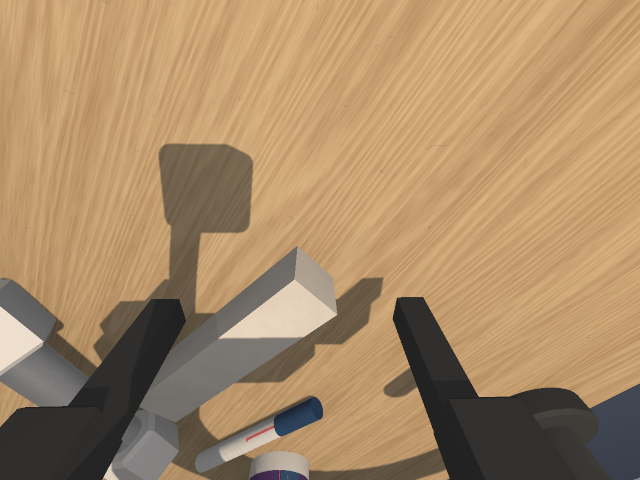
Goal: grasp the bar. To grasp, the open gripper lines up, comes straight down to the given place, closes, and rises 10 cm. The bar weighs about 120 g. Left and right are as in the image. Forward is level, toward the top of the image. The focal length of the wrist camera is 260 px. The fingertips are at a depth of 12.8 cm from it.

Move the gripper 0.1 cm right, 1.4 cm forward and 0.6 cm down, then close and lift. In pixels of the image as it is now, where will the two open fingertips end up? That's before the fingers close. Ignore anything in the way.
(182, 278) and (395, 277)

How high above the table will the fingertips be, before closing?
2.4 cm

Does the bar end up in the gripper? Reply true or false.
false
